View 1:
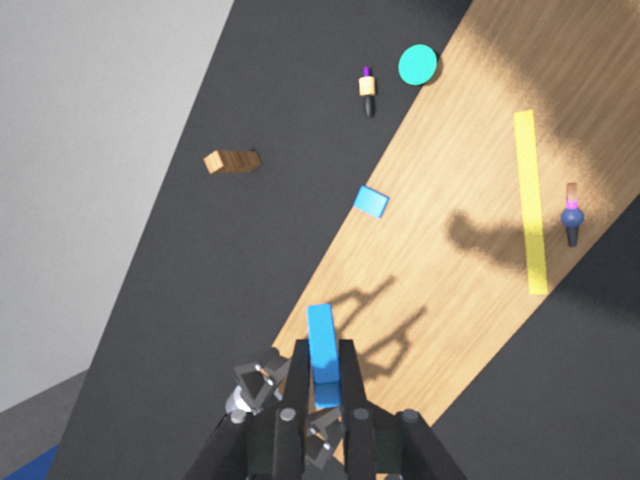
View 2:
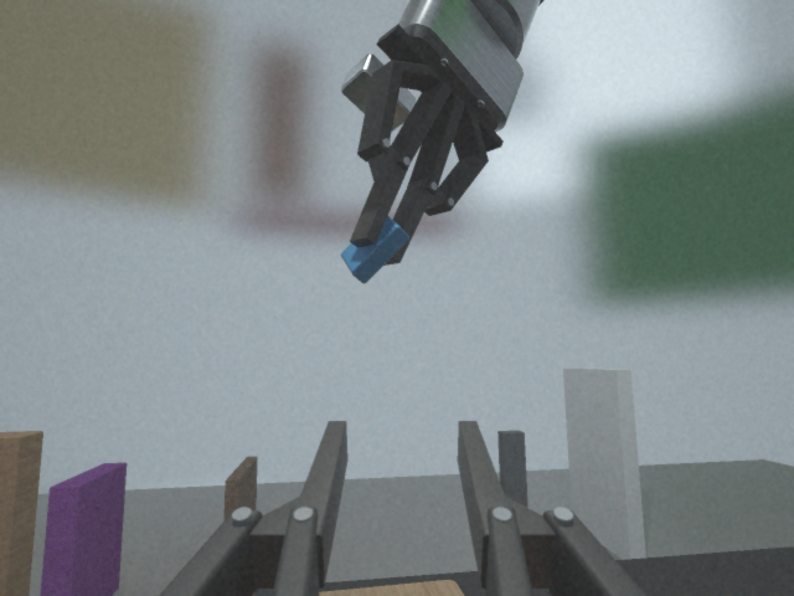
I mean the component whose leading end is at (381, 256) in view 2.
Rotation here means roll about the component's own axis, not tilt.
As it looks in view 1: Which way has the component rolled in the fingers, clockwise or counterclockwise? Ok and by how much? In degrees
6.0° counterclockwise
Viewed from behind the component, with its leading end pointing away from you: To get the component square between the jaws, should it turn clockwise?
yes
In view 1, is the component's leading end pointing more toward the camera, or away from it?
away
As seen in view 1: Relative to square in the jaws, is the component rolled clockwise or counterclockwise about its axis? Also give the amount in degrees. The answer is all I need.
6.0° counterclockwise
